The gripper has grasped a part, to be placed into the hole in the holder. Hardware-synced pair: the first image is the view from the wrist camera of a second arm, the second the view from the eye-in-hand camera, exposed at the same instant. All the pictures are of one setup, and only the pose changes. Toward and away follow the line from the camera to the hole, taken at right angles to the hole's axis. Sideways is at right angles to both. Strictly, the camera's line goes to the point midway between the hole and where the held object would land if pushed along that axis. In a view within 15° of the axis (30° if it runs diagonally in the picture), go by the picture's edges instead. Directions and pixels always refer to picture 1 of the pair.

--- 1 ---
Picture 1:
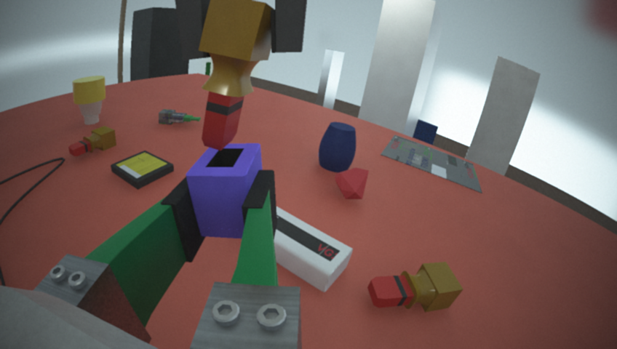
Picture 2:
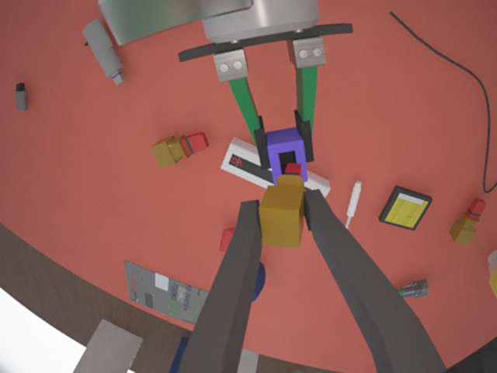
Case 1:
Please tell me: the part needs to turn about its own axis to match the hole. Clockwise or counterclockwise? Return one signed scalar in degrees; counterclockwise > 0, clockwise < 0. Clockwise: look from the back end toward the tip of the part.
5
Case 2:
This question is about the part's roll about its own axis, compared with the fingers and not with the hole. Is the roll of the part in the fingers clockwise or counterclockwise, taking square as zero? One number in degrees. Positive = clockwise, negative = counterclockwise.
5

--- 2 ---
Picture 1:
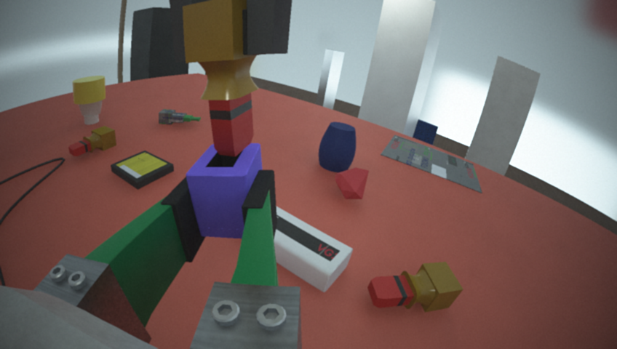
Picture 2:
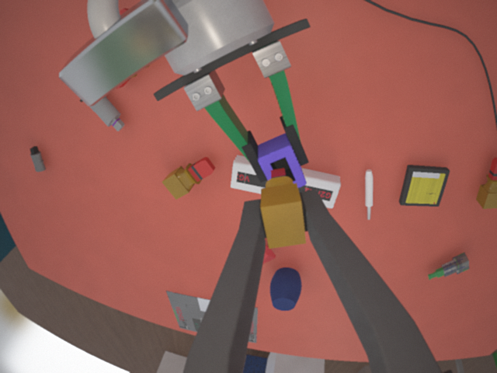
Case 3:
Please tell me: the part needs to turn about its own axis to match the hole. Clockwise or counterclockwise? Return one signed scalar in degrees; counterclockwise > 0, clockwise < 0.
14
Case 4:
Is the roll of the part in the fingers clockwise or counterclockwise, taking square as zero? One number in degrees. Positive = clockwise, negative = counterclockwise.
0

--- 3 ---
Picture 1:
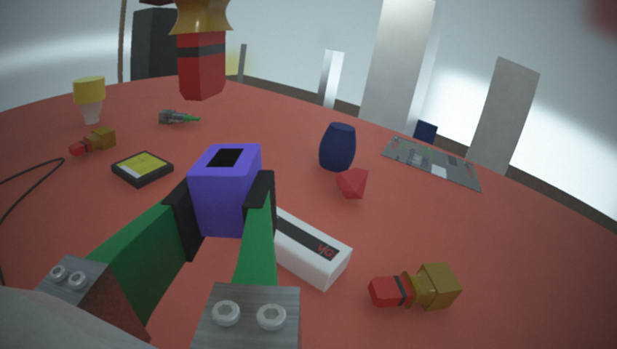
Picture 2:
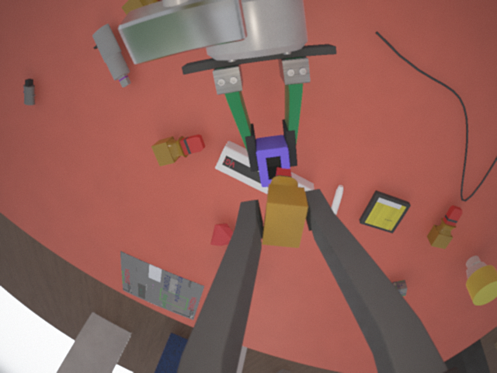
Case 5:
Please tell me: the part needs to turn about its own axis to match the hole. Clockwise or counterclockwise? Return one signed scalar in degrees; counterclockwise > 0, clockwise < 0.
13
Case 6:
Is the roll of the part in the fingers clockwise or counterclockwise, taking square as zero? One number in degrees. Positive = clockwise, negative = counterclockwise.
16

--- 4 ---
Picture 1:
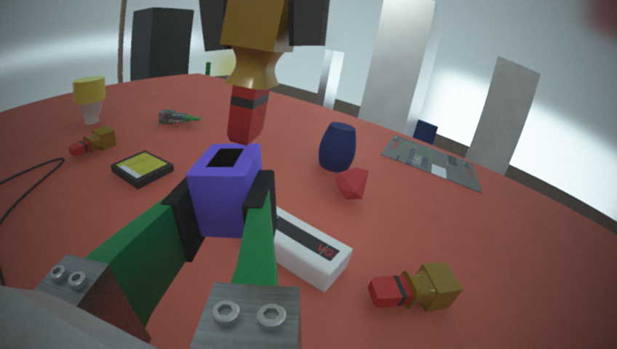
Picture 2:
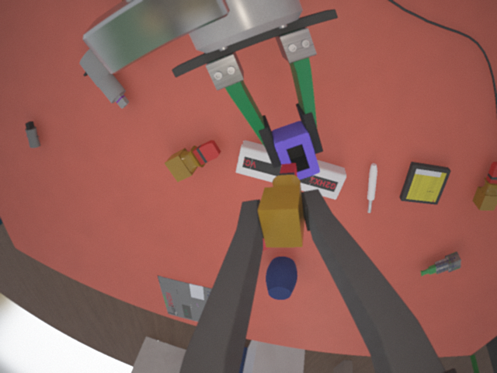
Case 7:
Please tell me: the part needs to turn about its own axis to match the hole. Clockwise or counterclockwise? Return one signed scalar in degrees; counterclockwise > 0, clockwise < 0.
10
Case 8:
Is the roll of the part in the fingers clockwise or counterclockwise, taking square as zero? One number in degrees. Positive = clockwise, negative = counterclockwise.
0

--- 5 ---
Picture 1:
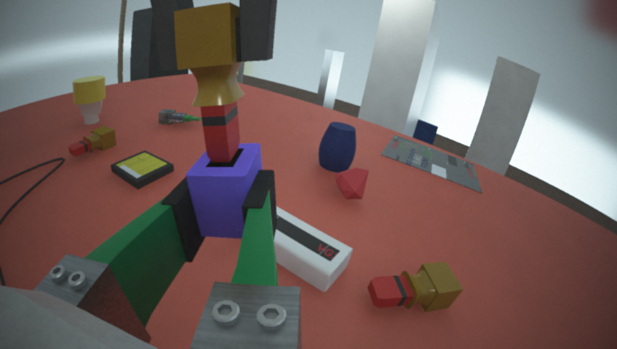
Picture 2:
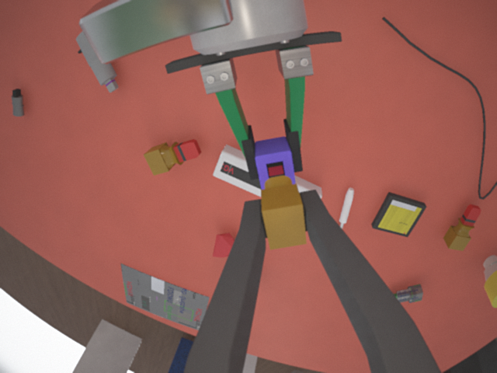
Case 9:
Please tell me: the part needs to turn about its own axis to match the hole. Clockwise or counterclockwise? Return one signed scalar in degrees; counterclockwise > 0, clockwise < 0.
0
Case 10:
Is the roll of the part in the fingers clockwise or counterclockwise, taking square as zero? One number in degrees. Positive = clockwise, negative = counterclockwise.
0

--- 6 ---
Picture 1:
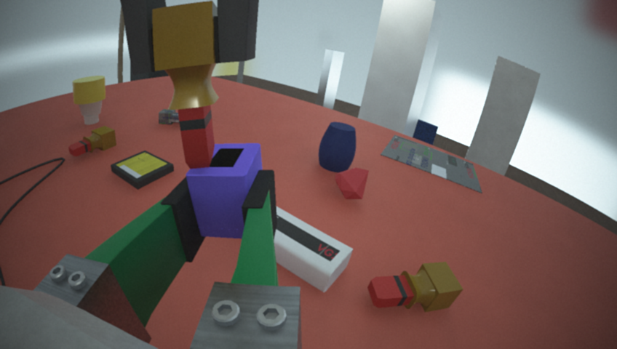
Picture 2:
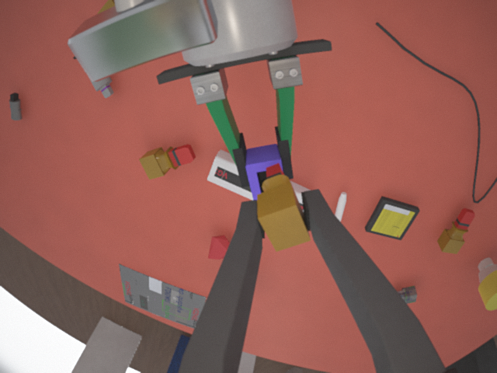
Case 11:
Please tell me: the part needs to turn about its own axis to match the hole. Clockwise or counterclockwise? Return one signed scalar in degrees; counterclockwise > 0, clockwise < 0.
-13
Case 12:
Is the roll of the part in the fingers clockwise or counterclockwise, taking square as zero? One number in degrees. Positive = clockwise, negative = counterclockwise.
-13
